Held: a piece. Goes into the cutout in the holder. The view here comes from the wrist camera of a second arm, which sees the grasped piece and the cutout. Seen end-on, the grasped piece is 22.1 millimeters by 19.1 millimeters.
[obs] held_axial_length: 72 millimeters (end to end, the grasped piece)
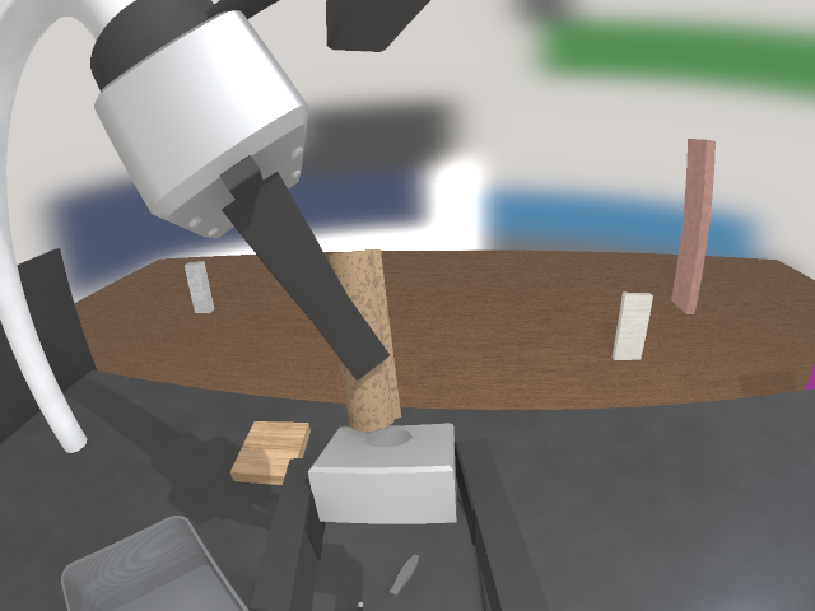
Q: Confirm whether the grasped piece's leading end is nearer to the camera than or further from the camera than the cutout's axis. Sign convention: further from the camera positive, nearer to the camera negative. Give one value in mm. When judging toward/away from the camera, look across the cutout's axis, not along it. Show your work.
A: Tip at (371, 422), cutout at (388, 437)
Gap along the axis ≈ 4.2 mm
Pushed straight in, it lands at (373, 431)
Its miss has a component of 7.8 px further from the camera
Scale that way ≈ 0.89 px/mm
Offset = 7.8 / 0.89 = 8.8 mm
Answer: 8.8

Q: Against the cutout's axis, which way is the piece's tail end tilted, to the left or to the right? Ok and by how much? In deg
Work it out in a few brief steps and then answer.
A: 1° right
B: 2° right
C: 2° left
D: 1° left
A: Tip at (371, 422)
50 mm back along its center line: (355, 306)
If it were straight, that would be at (359, 305)
The difference has a component of 4.1 px to the left
At about 2.48 px/mm, that's 4.1 / 2.48 = 1.7 mm
Its tail end leans asin(1.7 / 50) = 2° that way, so its tip points to the right
Answer: C

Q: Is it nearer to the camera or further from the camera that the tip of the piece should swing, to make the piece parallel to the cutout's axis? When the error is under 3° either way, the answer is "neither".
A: neither

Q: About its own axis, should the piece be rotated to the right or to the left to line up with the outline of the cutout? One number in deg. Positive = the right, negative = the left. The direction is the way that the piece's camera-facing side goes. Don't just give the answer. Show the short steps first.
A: Across its tip, its midline runs from (347, 428) to (396, 416)
Matched to the cutout, that would run from (347, 423) to (397, 420)
So it's rolled about 28° to the right
Answer: -28

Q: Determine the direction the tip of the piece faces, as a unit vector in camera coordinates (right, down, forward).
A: [0.12, 0.99, 0.09]

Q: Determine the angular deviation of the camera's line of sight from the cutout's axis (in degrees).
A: 67°
